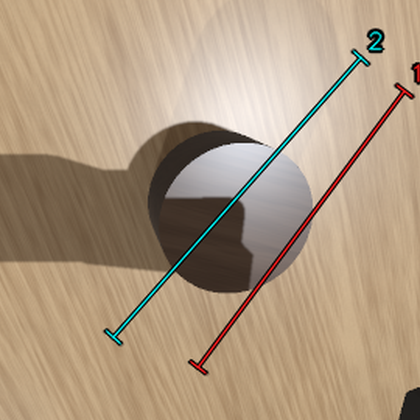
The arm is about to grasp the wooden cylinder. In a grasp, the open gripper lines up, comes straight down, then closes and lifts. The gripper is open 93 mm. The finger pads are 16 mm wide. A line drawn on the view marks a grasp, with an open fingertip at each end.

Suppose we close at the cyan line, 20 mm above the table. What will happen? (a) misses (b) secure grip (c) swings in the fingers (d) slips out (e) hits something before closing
b
